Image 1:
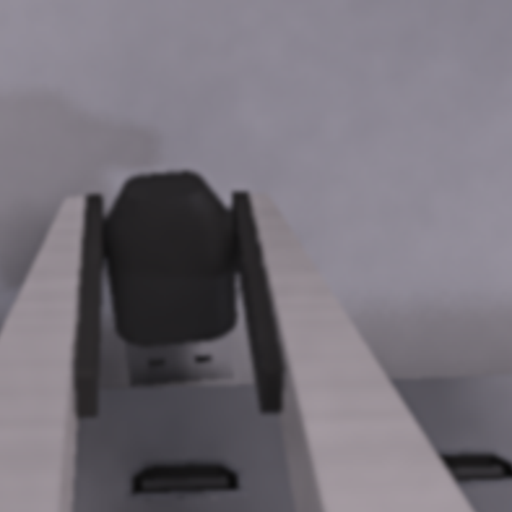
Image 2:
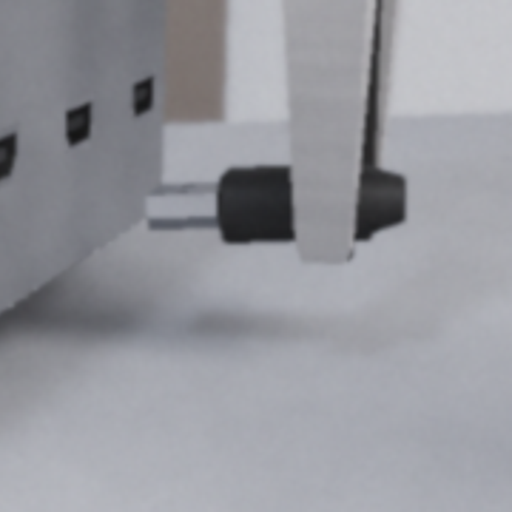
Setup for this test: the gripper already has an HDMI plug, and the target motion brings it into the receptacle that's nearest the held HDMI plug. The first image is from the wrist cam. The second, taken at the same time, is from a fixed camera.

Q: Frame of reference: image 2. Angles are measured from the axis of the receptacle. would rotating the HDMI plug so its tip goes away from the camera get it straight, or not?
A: yes
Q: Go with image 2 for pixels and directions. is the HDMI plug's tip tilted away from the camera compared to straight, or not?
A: no
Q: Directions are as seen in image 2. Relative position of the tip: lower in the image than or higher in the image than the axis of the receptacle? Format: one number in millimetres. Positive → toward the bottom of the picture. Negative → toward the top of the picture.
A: 9.8
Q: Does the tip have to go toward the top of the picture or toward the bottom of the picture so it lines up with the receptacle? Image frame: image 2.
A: Up
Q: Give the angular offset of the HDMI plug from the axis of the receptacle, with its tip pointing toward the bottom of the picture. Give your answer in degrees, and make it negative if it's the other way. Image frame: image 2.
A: 4.9
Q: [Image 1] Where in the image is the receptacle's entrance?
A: (184, 478)
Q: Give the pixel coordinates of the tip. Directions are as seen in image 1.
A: (181, 371)
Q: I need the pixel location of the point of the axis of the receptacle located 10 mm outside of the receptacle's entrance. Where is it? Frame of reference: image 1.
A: (185, 421)
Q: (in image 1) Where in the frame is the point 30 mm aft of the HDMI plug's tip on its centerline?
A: (164, 193)
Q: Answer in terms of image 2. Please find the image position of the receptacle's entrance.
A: (78, 124)
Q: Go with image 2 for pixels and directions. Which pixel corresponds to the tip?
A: (152, 207)
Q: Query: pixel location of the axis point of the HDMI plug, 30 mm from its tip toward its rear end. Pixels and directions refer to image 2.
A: (394, 199)
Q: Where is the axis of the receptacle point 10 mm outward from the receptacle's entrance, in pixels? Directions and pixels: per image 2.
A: (158, 128)
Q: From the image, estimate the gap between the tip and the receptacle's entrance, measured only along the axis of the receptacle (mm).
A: 9.5 mm
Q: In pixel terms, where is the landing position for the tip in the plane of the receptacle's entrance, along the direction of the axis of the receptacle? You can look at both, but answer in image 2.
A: (77, 204)
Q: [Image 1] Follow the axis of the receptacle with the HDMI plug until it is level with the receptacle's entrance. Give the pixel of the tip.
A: (180, 423)
